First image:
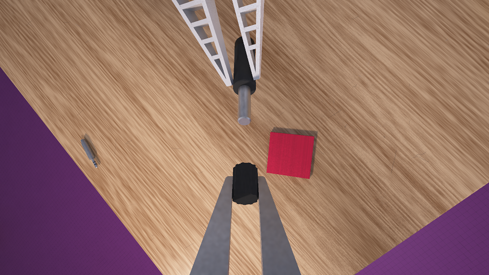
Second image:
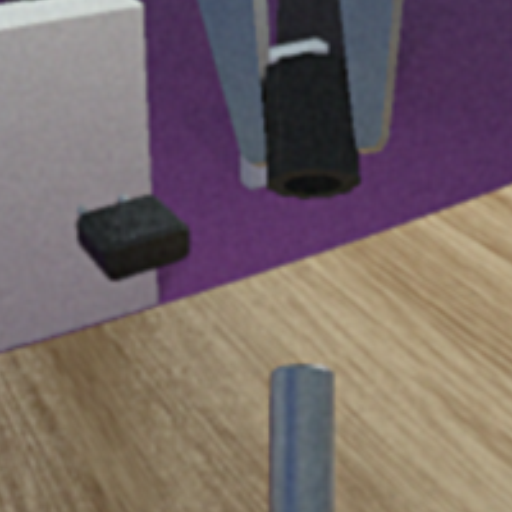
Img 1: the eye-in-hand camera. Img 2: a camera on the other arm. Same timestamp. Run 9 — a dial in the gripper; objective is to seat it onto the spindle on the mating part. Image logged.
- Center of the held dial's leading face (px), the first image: (245, 169)
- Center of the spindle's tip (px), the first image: (244, 121)
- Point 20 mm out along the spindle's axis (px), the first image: (244, 148)
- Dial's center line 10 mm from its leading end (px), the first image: (245, 184)
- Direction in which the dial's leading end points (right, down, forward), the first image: [0.00, -0.77, 0.64]
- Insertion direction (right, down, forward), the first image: [0.00, -0.82, 0.57]
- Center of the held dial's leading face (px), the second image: (312, 184)
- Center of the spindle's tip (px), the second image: (302, 369)
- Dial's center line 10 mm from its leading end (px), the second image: (311, 123)
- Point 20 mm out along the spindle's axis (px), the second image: (303, 227)
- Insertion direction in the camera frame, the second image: [0.00, 0.85, -0.53]
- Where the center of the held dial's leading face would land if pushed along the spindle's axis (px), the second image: (313, 379)
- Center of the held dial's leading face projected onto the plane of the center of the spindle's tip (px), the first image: (245, 128)
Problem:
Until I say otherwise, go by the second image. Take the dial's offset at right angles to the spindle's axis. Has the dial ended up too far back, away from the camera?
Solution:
Yes
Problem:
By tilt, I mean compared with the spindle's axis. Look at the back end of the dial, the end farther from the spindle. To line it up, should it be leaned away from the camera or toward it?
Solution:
Away
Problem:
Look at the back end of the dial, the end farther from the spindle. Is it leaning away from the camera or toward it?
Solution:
Toward it
